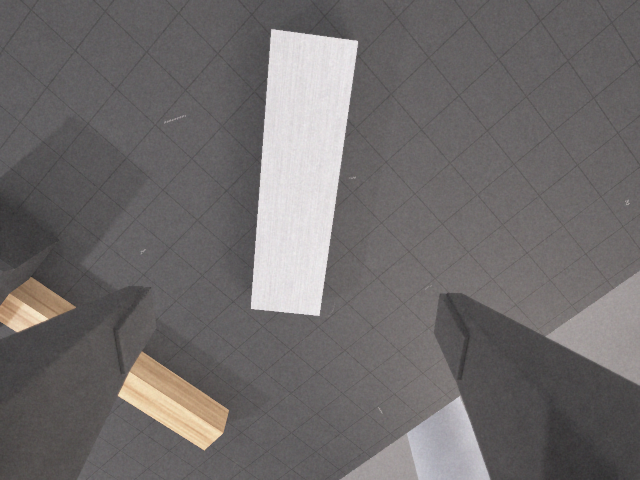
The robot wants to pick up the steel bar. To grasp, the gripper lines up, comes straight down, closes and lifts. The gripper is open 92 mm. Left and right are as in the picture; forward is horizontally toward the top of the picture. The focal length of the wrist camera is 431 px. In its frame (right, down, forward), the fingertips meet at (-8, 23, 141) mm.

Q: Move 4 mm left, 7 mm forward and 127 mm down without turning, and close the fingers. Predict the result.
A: It's held firmly, and lifts cleanly.

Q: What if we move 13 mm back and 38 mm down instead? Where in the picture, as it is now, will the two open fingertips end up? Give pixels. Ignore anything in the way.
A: (190, 288) and (409, 292)

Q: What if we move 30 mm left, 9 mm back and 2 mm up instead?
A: (65, 334) and (345, 340)

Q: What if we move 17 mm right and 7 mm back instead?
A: (208, 325) and (484, 330)

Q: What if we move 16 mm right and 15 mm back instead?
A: (207, 346) and (477, 351)
